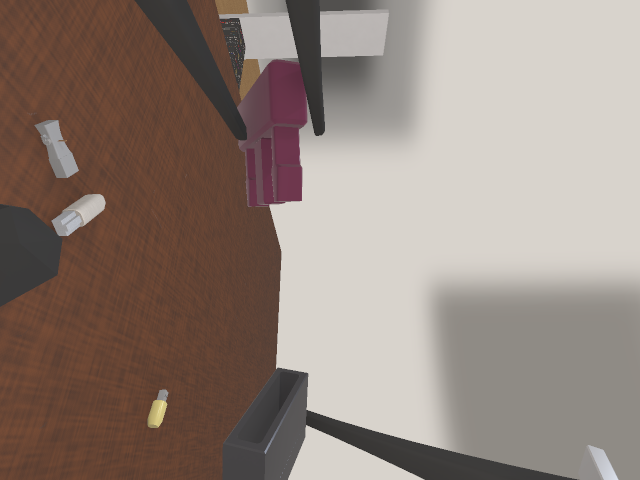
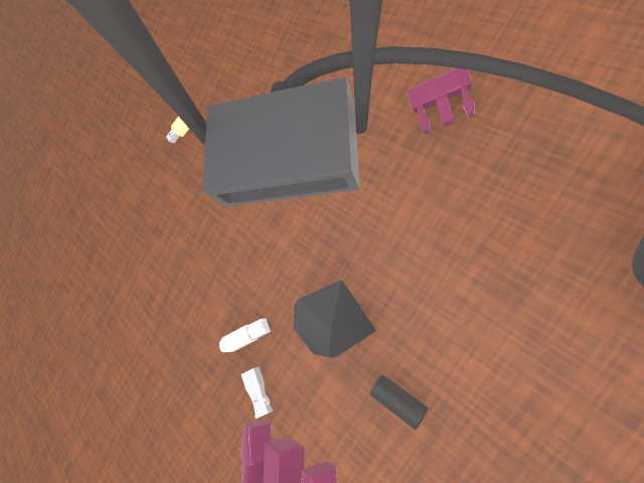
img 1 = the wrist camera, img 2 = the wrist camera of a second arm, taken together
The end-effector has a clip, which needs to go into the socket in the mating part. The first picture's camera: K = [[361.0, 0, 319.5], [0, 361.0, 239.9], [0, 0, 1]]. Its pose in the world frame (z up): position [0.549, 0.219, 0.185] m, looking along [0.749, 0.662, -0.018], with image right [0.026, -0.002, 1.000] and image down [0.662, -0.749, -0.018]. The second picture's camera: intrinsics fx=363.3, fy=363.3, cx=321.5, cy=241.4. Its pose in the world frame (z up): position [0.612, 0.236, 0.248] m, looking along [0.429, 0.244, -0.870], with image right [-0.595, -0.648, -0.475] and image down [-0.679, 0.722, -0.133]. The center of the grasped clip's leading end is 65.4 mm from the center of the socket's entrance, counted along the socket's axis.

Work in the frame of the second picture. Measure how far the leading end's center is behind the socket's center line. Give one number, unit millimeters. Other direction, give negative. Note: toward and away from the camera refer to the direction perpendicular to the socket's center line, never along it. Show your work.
The second picture: leading end at [284, 443], socket at [281, 191]
The first picture: leading end at [271, 204], socket at [272, 401]
Let g be the gap along the axis, d the offset away from the second picture's camera, and s the offset to the right in the second picture
s ≈ 0.8 mm
In the second picture it looks 61.3 mm out along the axis: 0.93 g + 0.38 d = 61.3
In the first picture it looks -2.1 mm across the axis (right is positive): -0.75 d - 0.67 s = -2.1
Solving: g = 65.1 mm, d = 2.1 mm
Answer: +2.1
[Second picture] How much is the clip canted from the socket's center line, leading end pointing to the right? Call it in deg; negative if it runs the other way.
+2
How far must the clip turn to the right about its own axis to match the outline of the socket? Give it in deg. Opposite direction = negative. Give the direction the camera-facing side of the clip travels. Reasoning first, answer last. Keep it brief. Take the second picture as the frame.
Across its leading end, its midline runs from [272, 446] to [296, 440]
Matched to the socket, that would run from [279, 449] to [289, 437]
So it's rolled about 39° to the left
Answer: +39
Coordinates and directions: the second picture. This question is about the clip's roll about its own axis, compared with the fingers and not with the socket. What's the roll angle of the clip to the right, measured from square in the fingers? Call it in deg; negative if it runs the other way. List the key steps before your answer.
Across its leading end, its midline runs from [272, 446] to [296, 440]
Square in the fingers, that would run from [277, 448] to [291, 438]
So it's rolled about 30° to the left
Answer: -30
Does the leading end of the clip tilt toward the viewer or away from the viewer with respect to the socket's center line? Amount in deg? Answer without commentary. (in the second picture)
8 degrees toward
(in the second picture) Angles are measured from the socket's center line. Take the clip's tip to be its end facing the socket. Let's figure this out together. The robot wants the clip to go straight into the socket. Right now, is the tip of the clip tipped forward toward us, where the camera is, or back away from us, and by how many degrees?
Forward toward us, 8 degrees.
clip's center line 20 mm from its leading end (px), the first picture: [268, 136]
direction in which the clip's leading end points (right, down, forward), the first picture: [0.04, 1.00, 0.06]
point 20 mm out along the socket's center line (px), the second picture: [281, 260]
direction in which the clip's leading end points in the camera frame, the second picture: [0.03, -0.99, 0.12]
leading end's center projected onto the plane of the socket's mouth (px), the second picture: [284, 194]
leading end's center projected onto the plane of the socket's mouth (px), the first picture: [266, 400]
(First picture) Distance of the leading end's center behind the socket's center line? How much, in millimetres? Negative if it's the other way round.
+0.9
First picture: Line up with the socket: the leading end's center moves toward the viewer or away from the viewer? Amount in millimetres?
0.9 mm toward
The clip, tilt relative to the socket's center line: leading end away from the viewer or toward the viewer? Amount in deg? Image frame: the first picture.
7 degrees toward
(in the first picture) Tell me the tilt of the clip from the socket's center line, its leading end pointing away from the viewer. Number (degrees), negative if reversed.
-7
